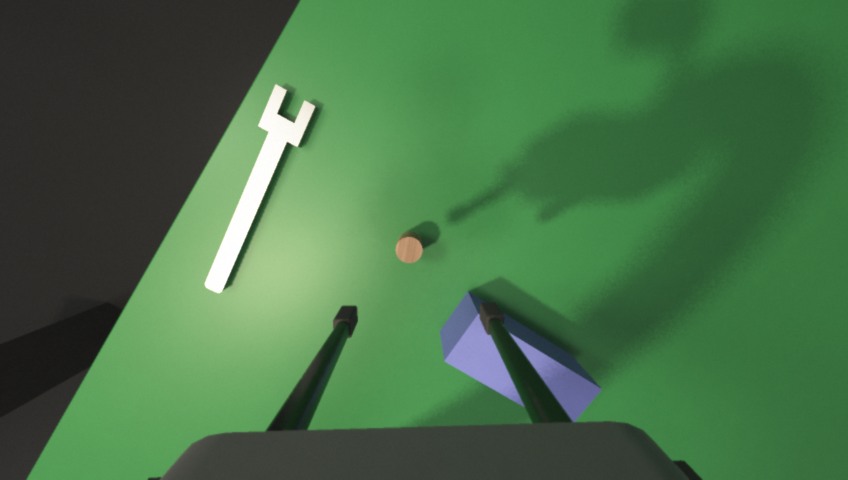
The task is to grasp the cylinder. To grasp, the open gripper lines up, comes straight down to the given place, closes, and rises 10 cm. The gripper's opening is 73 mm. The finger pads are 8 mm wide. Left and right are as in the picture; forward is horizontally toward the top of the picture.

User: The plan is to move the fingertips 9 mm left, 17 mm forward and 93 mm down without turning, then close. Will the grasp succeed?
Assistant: No.
